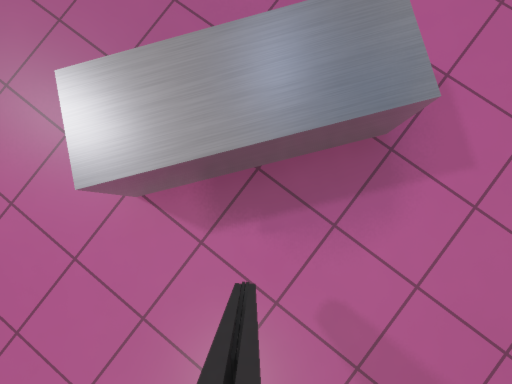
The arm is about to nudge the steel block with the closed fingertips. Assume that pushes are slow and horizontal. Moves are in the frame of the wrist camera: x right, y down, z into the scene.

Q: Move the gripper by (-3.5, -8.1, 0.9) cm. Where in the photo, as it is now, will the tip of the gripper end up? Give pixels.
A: (166, 99)

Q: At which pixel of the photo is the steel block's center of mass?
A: (243, 106)

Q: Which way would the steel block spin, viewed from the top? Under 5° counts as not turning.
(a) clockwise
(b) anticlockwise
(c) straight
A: a

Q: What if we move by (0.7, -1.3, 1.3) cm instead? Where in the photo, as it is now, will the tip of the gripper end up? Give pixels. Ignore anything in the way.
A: (263, 254)

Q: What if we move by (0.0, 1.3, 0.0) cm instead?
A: (246, 327)

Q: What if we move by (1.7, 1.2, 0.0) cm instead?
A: (288, 325)

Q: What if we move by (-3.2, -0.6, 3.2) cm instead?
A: (188, 259)

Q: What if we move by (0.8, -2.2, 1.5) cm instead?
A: (265, 233)
